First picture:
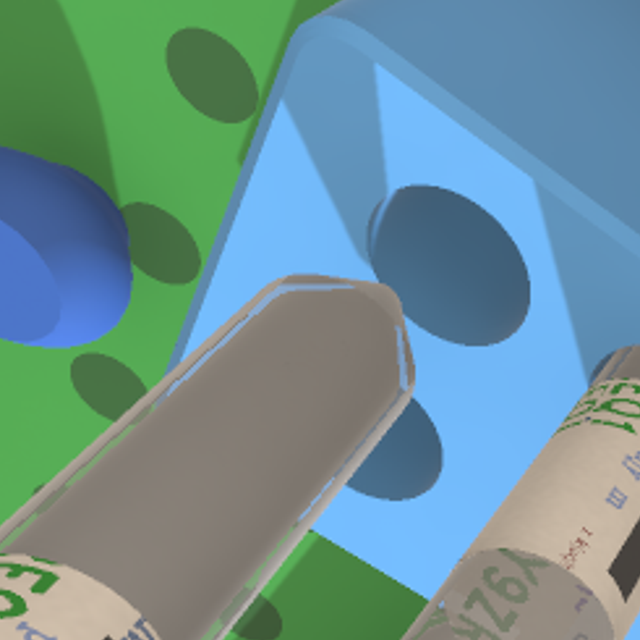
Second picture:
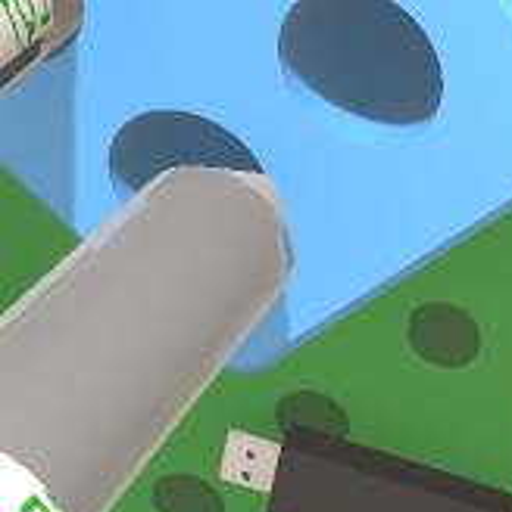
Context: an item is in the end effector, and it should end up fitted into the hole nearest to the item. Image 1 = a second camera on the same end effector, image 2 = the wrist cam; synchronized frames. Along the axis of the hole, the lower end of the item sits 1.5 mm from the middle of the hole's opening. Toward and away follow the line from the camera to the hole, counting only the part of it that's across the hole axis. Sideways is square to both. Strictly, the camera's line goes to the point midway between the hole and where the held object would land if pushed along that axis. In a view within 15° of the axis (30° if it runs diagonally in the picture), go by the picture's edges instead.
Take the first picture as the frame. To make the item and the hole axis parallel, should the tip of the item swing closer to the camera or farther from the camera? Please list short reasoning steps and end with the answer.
Tip at (381, 300)
50 mm back along its center line: (96, 607)
If it were straight, that would be at (29, 632)
The difference has a component of 57.1 px closer to the camera
At about 11.04 px/mm, that's 57.1 / 11.04 = 5.2 mm
Its rear end leans asin(5.2 / 50) = 6° that way, so its tip points farther from the camera
Answer: Closer
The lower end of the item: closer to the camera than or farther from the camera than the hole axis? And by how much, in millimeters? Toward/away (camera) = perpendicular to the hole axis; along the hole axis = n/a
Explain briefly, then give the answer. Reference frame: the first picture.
The first picture: tip at (381, 300), hole at (449, 268)
The second picture: tip at (262, 190), hole at (191, 186)
Let g be the gap along the axis, d the offset away from the first picture's camera, and s the offset downward in the first picture
s ≈ -1.7 mm
In the first picture it looks 6.0 mm out along the axis: 0.56 g + 0.83 d + 0.01 s = 6.0
In the second picture it looks -3.5 mm out along the axis: 0.46 g - 0.78 d - 0.42 s = -3.5
Solving: g = 1.5 mm, d = 6.3 mm
Answer: 6.3 mm farther
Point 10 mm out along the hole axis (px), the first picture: (399, 317)
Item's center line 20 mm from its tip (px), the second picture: (177, 281)
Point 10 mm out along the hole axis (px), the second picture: (160, 228)
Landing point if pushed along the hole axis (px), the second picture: (266, 184)
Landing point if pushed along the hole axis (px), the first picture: (389, 293)
